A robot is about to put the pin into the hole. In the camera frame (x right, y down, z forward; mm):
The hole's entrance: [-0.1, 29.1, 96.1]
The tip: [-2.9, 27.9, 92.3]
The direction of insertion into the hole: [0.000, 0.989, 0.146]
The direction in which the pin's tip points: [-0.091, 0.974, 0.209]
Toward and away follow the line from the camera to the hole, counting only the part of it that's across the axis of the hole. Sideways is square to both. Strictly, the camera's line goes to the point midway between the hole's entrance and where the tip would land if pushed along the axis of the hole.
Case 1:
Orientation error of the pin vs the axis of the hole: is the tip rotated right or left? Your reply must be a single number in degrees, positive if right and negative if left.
-5
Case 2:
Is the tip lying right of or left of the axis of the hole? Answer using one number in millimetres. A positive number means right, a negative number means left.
-2.9
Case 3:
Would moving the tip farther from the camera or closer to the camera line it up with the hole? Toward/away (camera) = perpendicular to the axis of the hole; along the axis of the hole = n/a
Farther
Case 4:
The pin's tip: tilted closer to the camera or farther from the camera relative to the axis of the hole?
Farther
